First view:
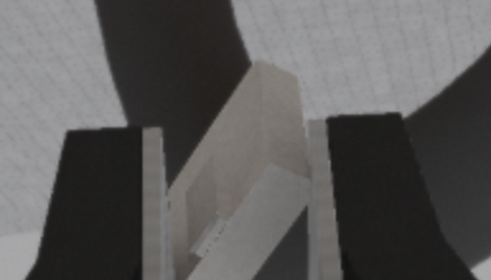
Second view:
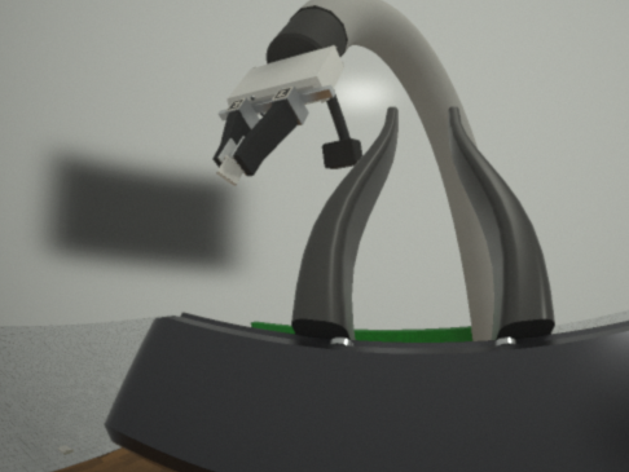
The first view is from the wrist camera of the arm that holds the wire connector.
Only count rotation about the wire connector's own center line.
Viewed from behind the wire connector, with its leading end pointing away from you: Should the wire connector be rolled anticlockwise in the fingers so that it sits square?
yes
